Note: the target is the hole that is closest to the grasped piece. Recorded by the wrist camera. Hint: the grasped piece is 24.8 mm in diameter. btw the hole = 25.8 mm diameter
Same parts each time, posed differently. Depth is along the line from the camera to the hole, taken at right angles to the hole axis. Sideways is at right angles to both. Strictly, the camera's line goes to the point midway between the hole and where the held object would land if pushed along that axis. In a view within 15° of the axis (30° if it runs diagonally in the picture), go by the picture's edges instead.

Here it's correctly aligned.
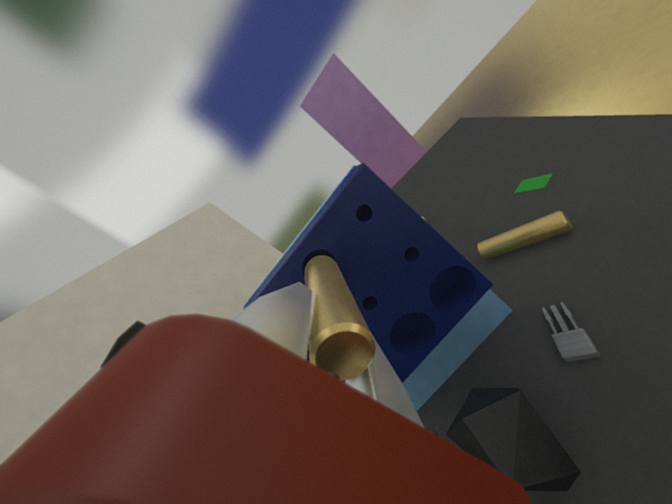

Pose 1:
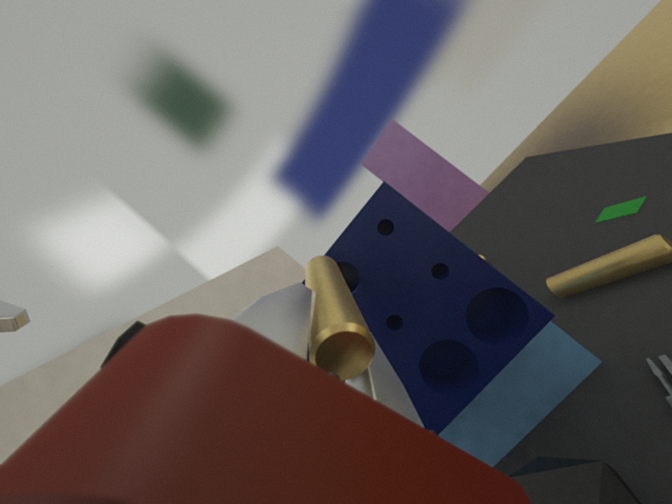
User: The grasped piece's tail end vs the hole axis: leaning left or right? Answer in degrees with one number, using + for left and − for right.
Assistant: -15

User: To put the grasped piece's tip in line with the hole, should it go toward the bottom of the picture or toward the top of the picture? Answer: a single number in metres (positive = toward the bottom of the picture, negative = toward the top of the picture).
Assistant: 0.0085

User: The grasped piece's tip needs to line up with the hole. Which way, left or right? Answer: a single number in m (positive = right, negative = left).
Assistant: 0.0145

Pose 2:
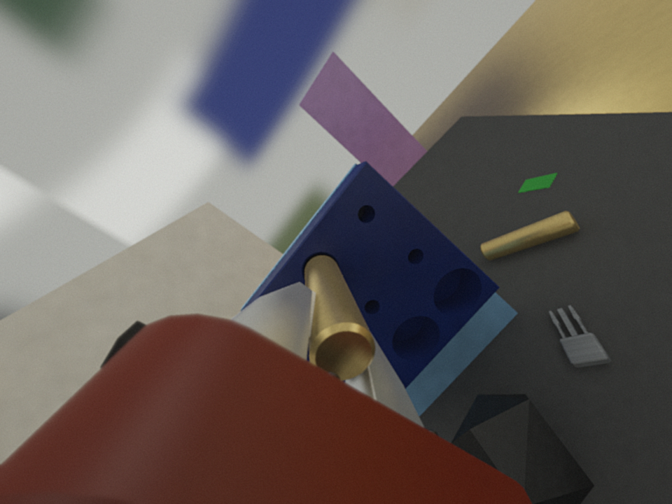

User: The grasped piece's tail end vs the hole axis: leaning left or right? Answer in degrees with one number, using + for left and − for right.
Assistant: 0

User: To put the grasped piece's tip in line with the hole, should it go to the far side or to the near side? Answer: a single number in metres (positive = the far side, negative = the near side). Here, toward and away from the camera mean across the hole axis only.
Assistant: -0.0004

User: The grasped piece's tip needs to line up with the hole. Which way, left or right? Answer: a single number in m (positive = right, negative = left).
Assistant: -0.0003

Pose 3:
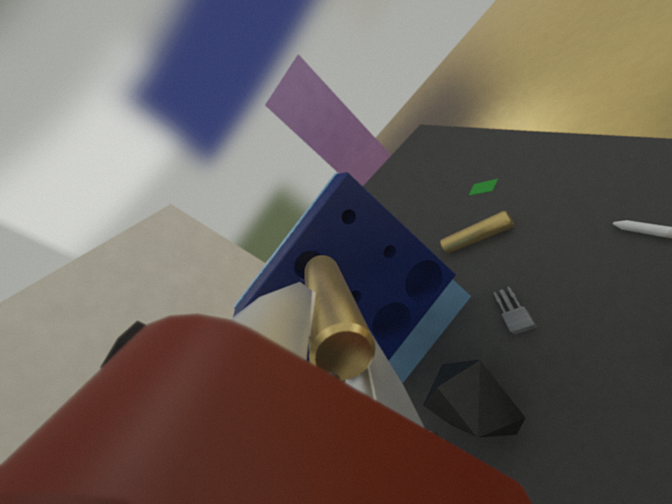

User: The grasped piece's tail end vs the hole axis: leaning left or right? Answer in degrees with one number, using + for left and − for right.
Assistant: 8

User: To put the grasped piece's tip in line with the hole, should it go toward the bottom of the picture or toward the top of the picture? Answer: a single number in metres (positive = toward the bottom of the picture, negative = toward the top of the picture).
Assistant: 0.0049

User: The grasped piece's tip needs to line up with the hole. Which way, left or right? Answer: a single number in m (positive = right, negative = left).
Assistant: -0.0034

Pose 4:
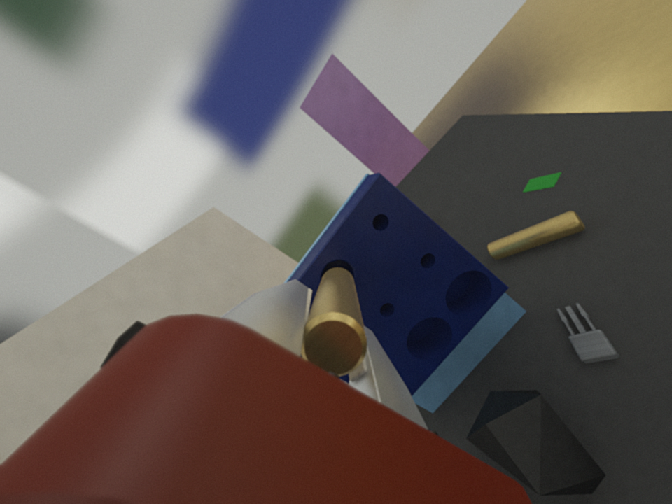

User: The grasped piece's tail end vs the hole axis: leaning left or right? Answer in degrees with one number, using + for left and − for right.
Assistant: 6

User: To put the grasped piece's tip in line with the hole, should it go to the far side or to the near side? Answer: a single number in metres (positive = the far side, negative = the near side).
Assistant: -0.0016

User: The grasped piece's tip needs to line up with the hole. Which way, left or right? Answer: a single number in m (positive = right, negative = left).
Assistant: 0.0024

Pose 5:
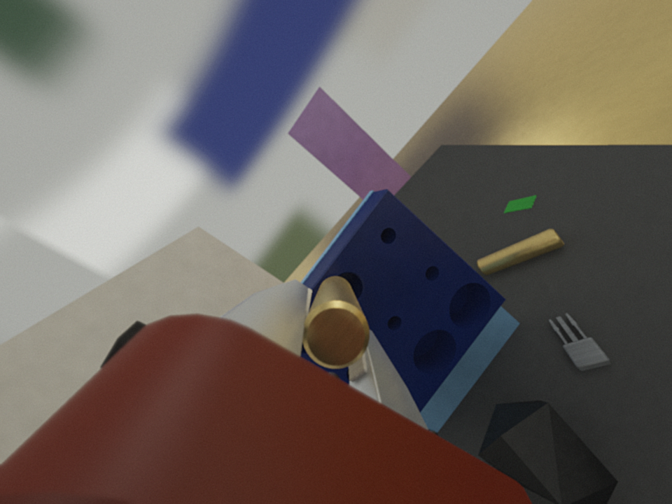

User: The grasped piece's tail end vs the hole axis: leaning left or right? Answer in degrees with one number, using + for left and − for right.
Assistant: 12

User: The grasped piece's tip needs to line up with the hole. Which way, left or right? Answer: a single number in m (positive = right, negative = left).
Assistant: 0.0111
